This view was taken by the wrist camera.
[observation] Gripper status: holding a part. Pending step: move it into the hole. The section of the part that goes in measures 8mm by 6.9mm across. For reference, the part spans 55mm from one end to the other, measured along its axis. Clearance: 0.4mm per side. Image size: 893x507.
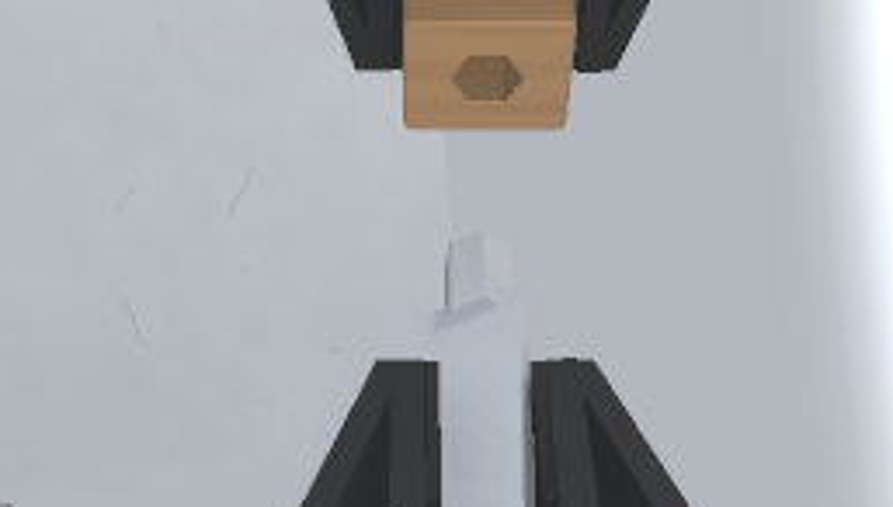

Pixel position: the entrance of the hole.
(487, 79)

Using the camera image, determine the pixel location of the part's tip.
(477, 258)

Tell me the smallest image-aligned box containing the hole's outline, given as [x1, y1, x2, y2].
[452, 57, 522, 101]

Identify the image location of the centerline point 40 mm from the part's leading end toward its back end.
(487, 485)

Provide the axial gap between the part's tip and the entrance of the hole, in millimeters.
26.3 mm

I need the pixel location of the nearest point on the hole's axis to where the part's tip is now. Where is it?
(488, 255)

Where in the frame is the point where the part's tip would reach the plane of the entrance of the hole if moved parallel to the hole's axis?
(476, 83)

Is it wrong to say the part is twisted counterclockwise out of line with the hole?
No

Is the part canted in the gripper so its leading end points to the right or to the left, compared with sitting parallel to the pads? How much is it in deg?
0°

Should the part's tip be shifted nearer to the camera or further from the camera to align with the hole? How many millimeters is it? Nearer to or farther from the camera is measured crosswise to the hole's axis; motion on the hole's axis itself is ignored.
Nearer, 0.6 mm

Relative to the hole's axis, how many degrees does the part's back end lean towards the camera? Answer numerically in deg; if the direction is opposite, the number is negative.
21

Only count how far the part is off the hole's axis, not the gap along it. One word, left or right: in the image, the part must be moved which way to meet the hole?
right

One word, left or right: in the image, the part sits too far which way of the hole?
left
